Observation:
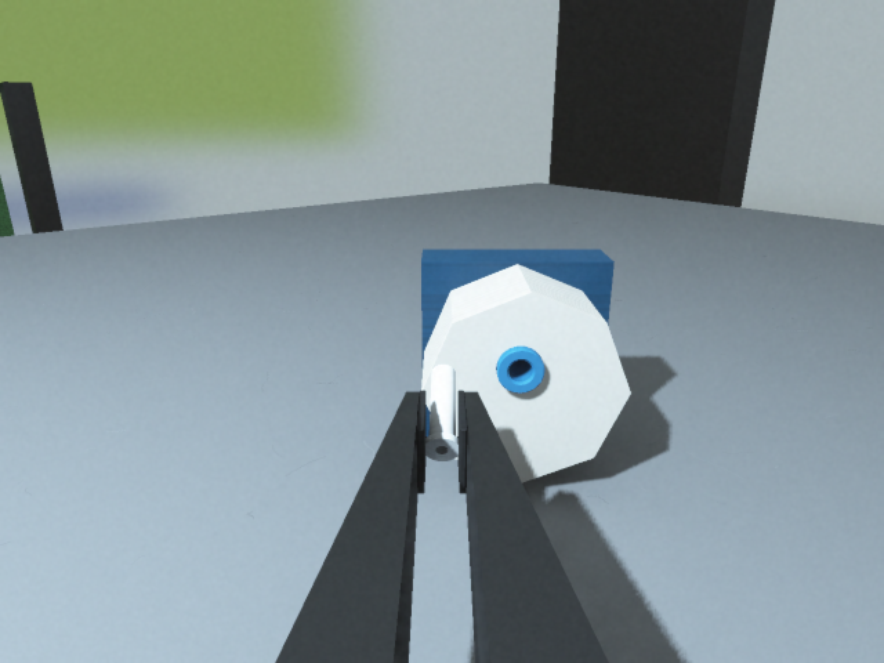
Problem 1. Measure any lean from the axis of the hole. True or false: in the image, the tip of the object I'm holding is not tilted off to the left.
True

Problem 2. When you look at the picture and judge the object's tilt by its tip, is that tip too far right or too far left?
The tip is too far right.

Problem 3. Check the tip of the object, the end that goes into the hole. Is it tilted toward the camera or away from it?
Toward the camera

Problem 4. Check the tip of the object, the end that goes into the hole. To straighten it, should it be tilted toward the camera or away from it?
Away from it

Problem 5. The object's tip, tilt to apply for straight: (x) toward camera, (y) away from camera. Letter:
y

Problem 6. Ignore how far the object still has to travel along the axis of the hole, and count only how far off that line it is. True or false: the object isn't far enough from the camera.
True

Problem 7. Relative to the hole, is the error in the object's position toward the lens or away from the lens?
Toward the lens

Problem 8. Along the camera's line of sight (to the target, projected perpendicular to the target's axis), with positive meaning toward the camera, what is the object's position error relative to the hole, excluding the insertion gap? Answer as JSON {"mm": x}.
{"mm": 13.5}

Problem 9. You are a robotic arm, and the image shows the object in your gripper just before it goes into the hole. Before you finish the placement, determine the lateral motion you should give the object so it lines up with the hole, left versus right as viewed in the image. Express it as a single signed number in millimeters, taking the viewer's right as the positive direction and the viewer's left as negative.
+23.7 mm

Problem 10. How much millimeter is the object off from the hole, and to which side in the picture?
23.7 mm to the left
